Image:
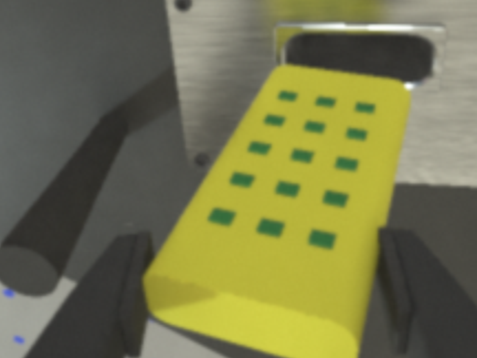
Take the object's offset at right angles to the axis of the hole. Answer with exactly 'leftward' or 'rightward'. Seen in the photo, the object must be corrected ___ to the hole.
rightward
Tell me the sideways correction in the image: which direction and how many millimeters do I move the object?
Right, 5.7 mm
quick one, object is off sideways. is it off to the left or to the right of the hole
to the left
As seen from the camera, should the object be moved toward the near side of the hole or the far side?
near
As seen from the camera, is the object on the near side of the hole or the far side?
far
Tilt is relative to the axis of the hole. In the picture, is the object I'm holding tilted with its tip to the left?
No
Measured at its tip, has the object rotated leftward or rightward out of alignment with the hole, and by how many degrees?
Rightward, 11°
